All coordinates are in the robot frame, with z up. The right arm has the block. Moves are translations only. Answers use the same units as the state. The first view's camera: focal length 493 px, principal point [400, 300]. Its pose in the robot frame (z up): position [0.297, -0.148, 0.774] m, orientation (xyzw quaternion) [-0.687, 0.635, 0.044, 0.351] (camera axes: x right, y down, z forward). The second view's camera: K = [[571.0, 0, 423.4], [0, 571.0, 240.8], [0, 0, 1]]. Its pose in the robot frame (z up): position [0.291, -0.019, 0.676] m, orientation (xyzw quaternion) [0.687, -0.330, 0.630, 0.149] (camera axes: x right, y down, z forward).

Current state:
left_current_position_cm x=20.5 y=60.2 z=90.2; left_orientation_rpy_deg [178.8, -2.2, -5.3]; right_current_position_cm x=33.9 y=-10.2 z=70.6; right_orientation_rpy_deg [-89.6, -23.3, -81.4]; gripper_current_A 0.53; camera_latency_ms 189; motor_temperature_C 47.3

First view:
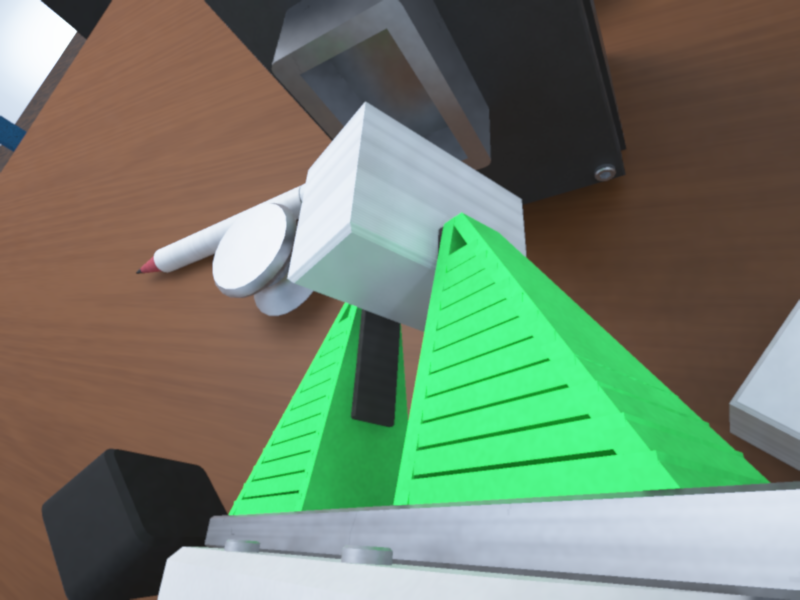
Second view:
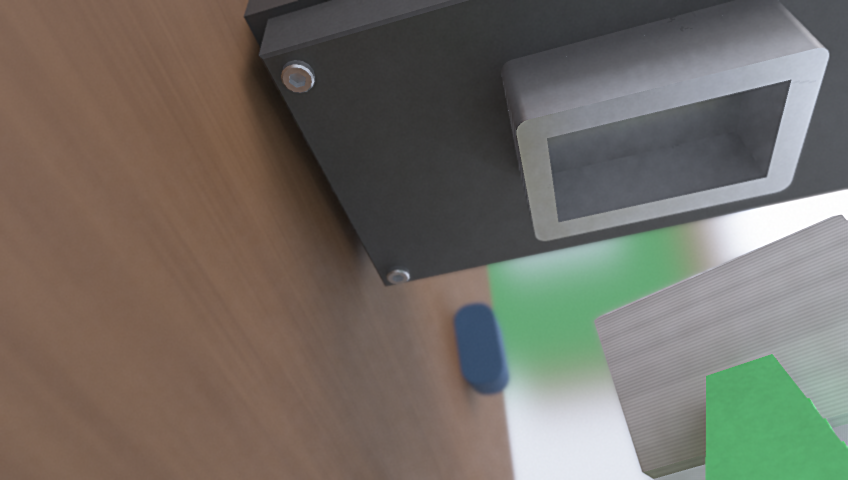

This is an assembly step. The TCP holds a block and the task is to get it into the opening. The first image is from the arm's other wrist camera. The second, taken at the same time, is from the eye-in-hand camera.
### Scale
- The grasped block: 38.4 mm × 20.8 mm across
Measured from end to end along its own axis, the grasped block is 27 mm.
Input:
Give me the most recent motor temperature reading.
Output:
47.3 C
